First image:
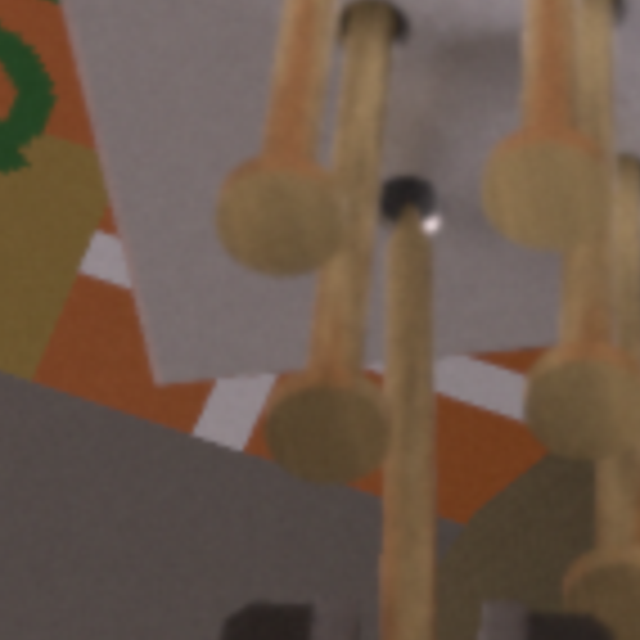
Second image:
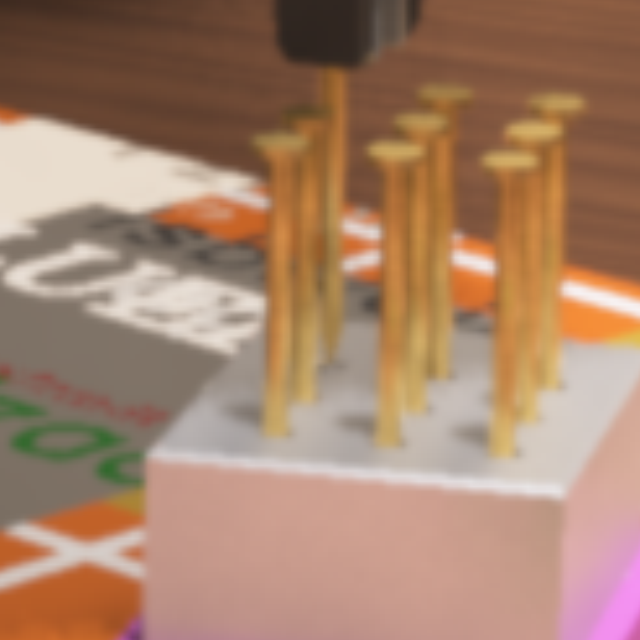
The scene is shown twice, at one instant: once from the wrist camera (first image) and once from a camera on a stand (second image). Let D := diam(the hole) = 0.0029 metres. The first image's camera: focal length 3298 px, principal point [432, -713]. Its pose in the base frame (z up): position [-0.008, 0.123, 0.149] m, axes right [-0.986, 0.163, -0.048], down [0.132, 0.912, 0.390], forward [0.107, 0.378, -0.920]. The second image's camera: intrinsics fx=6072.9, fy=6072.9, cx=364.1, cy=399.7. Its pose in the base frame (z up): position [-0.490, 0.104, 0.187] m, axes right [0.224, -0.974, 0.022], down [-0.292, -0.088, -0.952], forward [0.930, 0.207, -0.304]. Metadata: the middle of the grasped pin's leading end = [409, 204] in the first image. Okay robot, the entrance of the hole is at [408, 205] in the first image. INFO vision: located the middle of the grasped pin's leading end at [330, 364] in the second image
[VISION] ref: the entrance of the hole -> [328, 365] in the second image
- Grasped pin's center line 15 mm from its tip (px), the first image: [409, 432]
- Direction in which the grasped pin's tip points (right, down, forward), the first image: [-0.01, -0.38, 0.92]
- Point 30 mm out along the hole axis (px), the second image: [335, 39]
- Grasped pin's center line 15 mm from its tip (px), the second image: [331, 205]
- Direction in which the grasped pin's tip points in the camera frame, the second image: [-0.01, 0.94, 0.35]
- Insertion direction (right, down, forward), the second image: [-0.02, 0.95, 0.30]
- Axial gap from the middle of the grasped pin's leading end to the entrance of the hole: 0.2 mm
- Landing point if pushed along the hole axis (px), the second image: [330, 365]
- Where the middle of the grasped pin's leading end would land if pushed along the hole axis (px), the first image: [410, 202]

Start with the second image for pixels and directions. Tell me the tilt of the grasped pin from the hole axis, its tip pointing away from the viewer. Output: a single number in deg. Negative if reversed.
3

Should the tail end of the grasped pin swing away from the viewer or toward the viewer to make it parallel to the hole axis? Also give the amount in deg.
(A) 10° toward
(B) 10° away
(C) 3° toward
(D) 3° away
D

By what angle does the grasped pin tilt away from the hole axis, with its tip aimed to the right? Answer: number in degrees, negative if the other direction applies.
1

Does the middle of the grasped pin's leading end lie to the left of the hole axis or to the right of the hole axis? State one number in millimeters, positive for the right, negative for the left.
0.1
